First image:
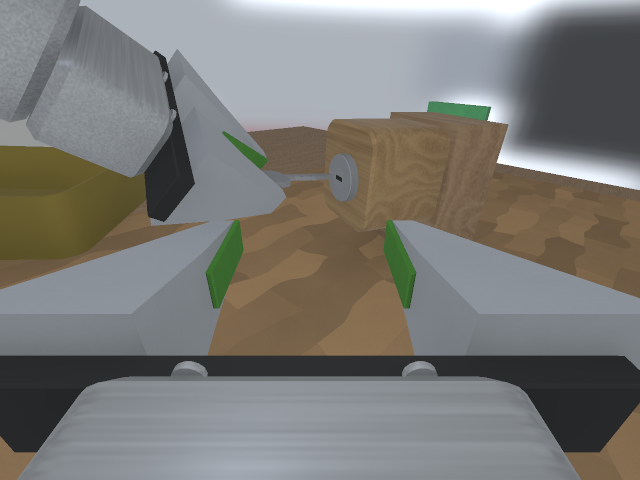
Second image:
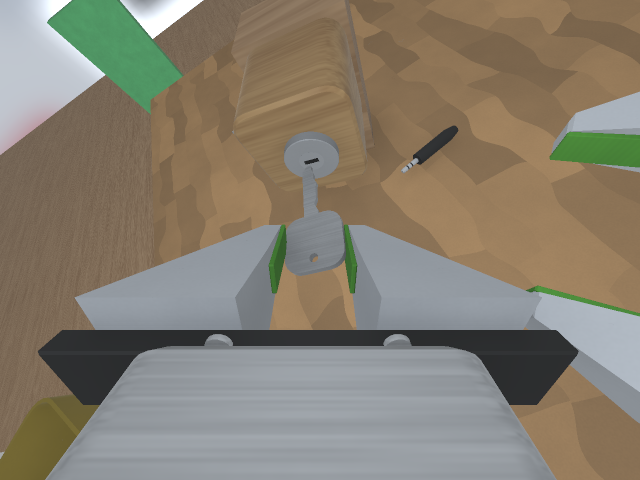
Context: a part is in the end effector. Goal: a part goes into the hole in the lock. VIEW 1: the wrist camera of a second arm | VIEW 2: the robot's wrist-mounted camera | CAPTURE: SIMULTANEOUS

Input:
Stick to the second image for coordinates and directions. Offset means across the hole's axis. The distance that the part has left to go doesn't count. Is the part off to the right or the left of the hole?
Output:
It's off to the left.
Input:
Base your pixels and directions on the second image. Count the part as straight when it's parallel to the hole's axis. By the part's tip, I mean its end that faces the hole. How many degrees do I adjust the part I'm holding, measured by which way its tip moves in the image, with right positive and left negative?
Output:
3.5°
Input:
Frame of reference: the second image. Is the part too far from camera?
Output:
No
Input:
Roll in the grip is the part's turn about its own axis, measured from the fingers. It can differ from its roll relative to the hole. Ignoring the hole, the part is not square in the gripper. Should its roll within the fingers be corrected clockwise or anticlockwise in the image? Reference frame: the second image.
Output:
Clockwise
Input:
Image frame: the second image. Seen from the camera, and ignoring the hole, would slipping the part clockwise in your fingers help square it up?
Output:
Yes
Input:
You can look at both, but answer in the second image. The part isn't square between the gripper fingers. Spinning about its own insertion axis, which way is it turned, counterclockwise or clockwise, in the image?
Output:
counterclockwise
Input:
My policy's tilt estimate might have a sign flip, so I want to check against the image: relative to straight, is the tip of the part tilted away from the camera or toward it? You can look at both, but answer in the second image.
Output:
The tip is tilted away from the camera.
